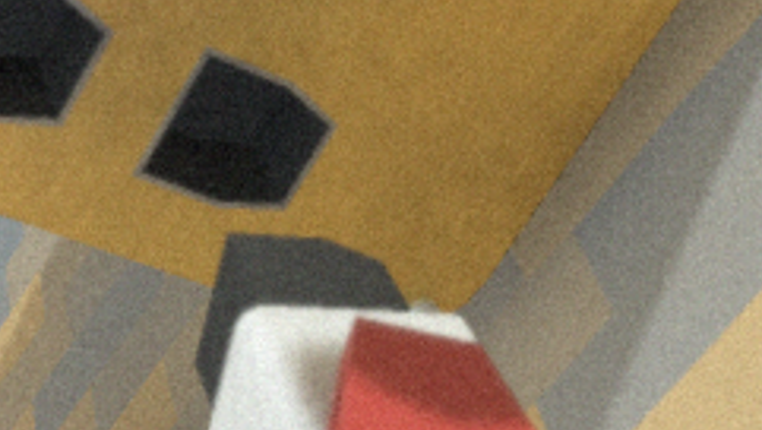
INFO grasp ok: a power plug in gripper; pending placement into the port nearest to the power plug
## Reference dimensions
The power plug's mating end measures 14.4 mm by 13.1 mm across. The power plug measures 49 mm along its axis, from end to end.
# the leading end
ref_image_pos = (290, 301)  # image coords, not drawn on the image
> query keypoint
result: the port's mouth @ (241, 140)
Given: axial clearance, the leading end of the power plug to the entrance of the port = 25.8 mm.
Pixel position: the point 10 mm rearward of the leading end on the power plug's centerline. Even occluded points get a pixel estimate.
(324, 369)
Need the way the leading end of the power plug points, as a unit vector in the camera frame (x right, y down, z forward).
[-0.31, -0.53, 0.79]
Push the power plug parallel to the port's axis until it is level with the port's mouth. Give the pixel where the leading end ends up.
(221, 150)
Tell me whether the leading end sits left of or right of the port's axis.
Left
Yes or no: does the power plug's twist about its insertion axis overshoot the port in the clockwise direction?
No
